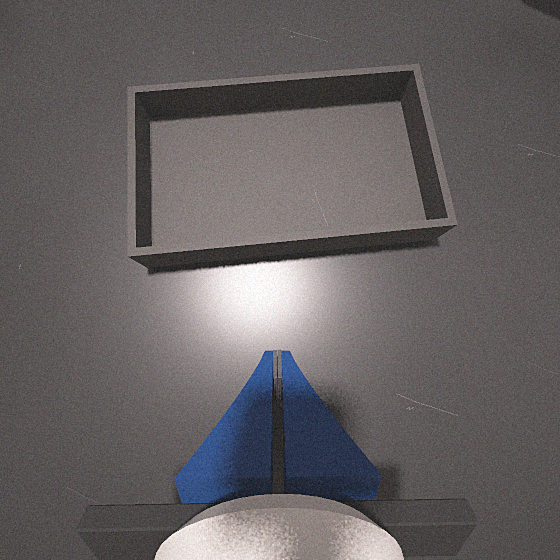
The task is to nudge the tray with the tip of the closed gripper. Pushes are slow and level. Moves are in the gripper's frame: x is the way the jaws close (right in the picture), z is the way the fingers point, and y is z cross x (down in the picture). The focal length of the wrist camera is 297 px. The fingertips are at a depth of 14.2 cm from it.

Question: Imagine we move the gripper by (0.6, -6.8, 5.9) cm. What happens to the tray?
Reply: It slides along with almost no turn.

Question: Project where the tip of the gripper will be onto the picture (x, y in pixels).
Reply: (286, 188)

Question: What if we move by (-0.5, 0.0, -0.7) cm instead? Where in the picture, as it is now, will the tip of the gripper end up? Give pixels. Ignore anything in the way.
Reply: (265, 372)

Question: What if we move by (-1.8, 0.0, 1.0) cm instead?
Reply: (241, 345)

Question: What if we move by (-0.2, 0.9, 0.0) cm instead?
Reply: (272, 373)

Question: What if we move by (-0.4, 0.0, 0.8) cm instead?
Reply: (269, 348)
